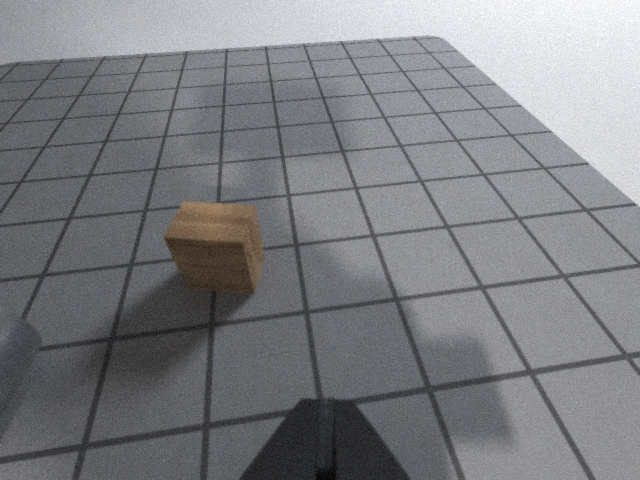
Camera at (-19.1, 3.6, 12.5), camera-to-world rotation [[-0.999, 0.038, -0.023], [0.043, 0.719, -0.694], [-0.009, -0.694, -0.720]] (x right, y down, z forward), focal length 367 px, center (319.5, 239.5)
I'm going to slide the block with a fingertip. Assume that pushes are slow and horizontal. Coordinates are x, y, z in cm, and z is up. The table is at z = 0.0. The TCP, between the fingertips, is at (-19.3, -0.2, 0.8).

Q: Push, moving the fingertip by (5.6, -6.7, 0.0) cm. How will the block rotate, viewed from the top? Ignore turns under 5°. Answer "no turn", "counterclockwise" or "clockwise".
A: clockwise
